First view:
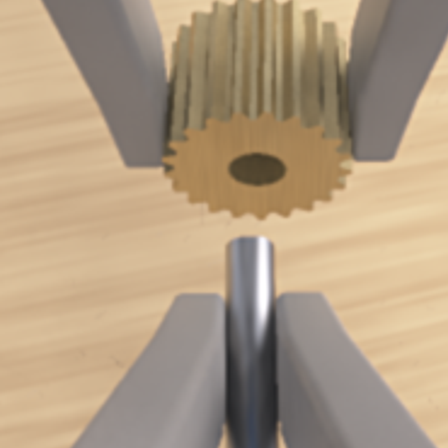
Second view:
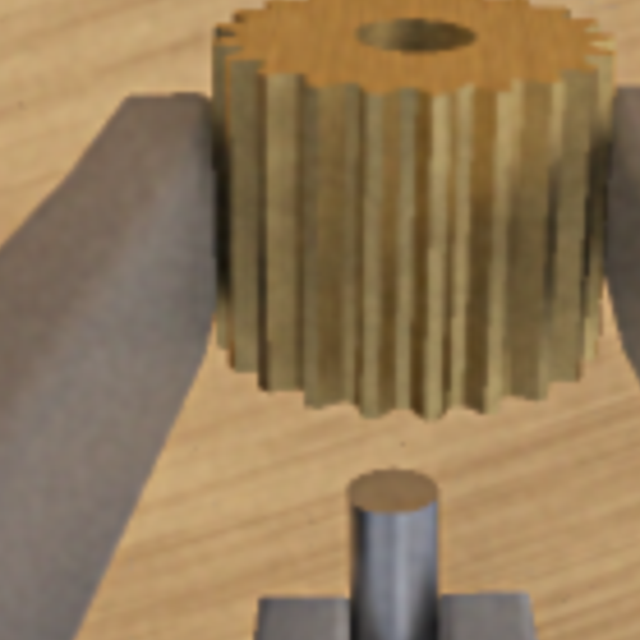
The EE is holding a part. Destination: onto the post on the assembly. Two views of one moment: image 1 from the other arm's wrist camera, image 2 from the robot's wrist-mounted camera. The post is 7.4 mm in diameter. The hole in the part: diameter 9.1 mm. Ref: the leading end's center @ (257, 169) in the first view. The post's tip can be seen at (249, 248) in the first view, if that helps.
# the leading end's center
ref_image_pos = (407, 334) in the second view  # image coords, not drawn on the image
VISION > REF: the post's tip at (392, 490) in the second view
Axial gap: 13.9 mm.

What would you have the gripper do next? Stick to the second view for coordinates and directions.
Shift the part 0.001 m left. Then push it straight on.
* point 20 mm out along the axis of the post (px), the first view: (248, 137)
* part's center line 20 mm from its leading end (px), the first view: (259, 70)
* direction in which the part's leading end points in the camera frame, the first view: [-0.01, 0.87, -0.49]
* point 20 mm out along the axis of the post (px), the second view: (389, 261)
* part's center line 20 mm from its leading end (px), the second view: (413, 84)
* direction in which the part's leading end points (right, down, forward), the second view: [-0.03, 0.96, 0.27]
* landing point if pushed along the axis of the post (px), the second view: (409, 490)
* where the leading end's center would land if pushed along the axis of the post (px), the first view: (258, 248)
